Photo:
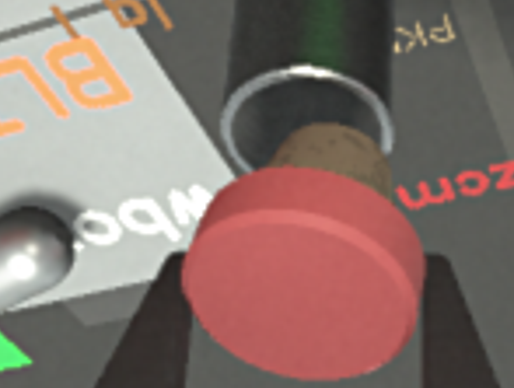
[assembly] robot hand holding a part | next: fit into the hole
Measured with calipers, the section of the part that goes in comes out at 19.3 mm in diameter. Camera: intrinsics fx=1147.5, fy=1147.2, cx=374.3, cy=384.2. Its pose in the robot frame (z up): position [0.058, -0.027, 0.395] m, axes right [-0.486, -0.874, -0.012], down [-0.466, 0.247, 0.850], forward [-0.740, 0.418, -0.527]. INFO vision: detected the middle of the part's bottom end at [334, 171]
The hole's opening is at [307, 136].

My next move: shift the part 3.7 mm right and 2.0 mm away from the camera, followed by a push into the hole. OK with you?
No. That move goes the wrong way. Swing the part's back end 8.6 degrees right and 7.5 degrees away from the camera, pivoting on its leading end. Shift the part 3.7 mm left and 2.0 mm away from the camera. Then guide it straight in.
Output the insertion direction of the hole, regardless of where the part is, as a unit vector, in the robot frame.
[0.00, 0.00, -1.00]
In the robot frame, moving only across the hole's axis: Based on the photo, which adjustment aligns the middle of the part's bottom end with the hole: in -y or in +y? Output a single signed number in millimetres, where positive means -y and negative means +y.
-4.2
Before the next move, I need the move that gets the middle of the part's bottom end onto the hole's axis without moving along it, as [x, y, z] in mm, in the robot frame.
[0.3, 4.2, 0.0]
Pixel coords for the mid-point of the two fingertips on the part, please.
[308, 260]
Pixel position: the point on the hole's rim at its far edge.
[305, 187]
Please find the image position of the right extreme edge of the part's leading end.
[391, 180]
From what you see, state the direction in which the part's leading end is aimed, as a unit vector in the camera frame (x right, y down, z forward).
[0.15, -0.76, 0.63]
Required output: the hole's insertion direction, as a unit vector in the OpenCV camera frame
[0.01, -0.85, 0.53]
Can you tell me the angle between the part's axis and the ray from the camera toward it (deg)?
40.8 degrees
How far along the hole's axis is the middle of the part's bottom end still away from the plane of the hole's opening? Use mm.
7.6 mm
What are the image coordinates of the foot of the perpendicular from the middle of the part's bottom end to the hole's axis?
[304, 180]
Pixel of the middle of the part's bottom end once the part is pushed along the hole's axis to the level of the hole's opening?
[335, 127]
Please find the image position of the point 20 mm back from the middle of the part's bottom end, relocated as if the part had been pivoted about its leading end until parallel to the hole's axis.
[328, 300]
